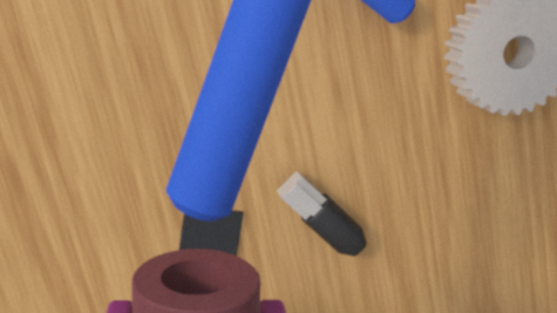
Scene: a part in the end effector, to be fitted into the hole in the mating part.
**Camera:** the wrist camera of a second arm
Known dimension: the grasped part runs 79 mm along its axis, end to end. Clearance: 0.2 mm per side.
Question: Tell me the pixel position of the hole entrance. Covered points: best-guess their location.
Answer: [196, 276]

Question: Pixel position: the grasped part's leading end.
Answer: [195, 209]

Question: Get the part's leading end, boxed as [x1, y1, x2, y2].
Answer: [172, 198, 217, 221]

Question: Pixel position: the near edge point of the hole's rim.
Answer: [196, 295]

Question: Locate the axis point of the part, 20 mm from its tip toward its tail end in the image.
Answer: [230, 113]

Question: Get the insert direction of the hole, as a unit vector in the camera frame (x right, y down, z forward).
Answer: [0.00, 0.98, 0.21]

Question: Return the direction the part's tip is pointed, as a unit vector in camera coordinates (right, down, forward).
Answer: [-0.33, 0.93, 0.17]

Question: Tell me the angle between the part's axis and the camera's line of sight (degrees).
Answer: 71

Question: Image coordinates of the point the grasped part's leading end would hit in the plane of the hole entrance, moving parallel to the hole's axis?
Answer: [195, 269]

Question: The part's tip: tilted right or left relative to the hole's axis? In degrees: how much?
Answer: 19° left

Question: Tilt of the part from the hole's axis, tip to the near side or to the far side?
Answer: Near side

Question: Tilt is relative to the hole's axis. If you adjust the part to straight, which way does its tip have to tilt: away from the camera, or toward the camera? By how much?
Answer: Away from the camera, 2 degrees

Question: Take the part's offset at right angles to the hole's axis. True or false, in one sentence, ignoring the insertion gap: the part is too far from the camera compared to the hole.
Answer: True, it is too far from the camera.
